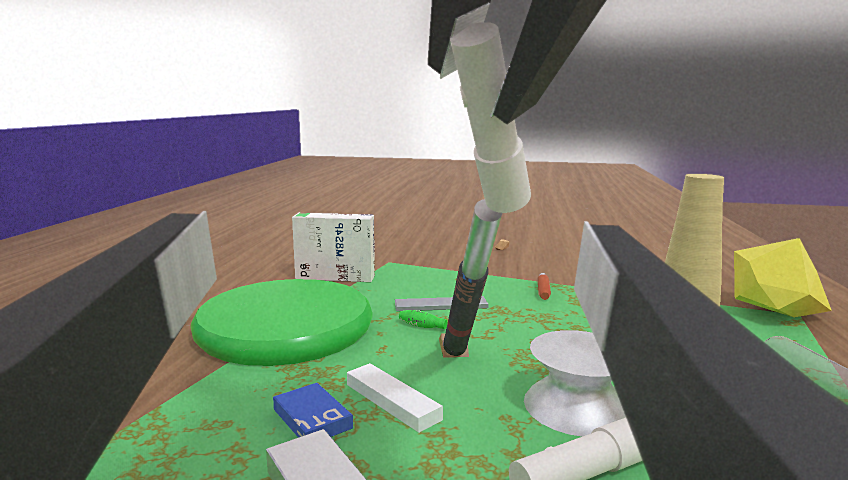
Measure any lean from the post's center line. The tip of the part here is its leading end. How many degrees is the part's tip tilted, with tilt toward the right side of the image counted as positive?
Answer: 20°
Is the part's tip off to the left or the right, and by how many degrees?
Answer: The right, 20°
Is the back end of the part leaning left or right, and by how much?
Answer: Left, 20°
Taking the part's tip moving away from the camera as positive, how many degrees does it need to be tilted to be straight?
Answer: 6°
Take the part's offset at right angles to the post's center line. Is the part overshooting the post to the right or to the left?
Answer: right
